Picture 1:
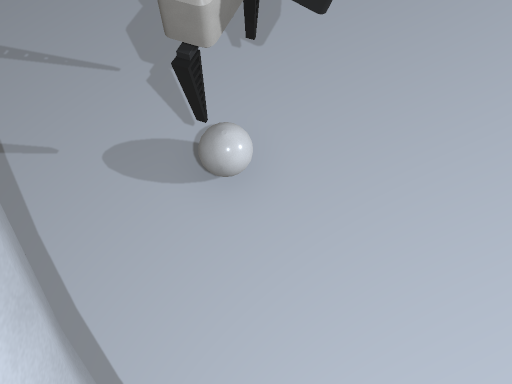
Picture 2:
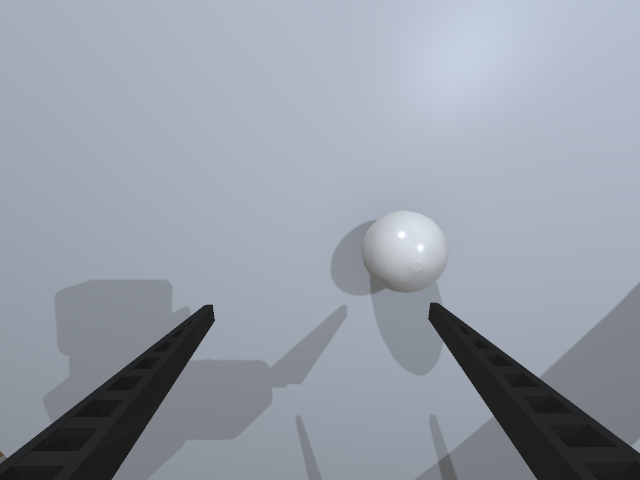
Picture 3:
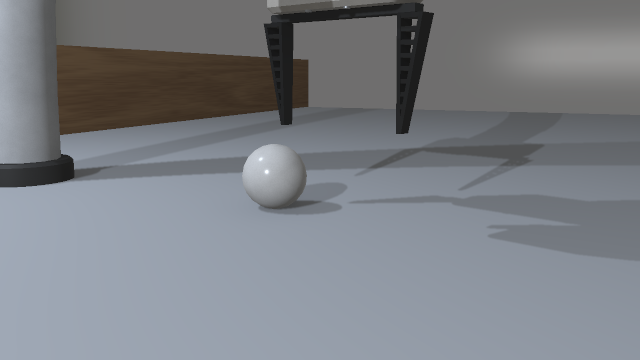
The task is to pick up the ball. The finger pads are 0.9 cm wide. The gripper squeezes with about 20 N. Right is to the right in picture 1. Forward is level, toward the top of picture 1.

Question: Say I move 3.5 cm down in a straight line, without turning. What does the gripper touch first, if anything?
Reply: The ball
